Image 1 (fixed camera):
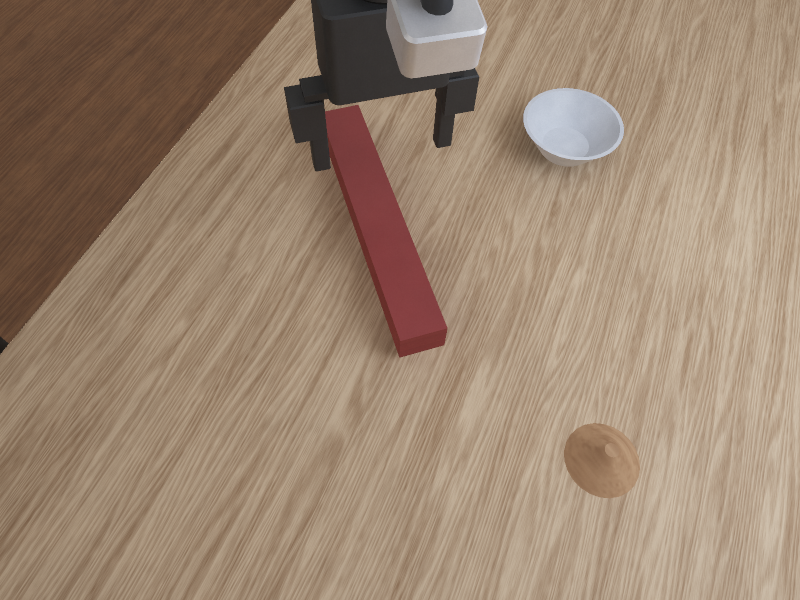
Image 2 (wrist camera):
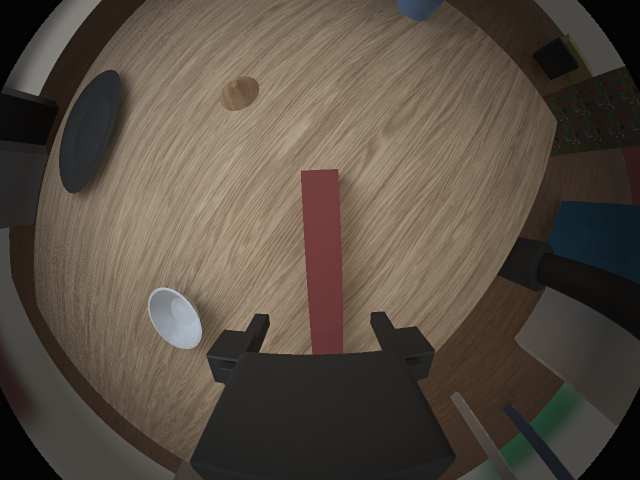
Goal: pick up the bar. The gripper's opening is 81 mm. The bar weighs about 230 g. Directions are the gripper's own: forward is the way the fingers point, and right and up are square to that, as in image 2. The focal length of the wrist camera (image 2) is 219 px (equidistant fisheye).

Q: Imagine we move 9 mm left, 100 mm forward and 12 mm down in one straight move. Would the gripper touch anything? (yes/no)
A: yes
